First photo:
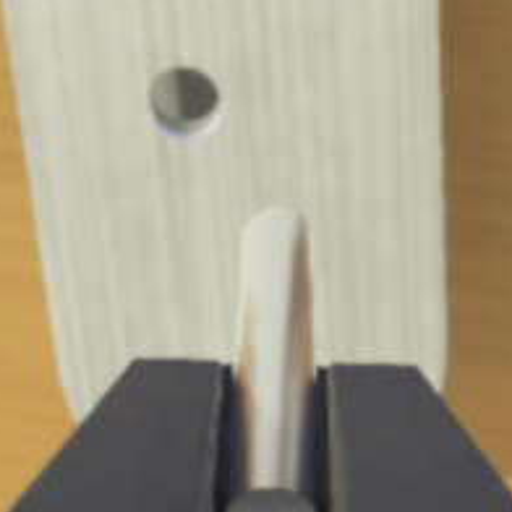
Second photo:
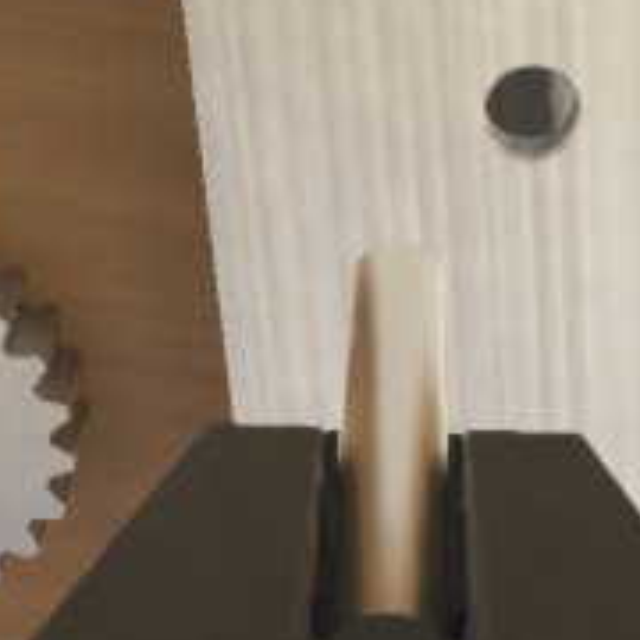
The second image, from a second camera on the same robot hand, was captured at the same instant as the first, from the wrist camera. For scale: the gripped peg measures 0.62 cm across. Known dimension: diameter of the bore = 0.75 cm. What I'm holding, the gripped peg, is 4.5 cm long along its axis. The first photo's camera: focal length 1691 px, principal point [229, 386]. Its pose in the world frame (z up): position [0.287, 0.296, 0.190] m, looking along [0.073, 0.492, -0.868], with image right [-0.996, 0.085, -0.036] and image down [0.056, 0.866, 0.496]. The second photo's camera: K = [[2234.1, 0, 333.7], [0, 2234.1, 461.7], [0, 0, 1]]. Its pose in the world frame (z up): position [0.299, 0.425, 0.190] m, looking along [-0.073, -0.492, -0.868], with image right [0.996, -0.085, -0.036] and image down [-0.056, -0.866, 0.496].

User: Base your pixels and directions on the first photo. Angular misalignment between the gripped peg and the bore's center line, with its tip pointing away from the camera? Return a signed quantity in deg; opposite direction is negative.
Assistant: 0
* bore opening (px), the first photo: [184, 102]
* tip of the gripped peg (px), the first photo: [278, 239]
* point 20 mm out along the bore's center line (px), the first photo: [172, 175]
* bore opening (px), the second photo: [530, 113]
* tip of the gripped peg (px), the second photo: [397, 282]
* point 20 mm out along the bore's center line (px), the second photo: [541, 211]
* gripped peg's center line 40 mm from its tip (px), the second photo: [389, 605]
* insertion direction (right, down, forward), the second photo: [0.04, -0.50, 0.87]
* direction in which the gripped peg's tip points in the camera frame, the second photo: [0.04, -0.50, 0.87]
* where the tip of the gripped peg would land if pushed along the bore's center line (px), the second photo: [402, 106]
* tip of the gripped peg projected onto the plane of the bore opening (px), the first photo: [281, 107]
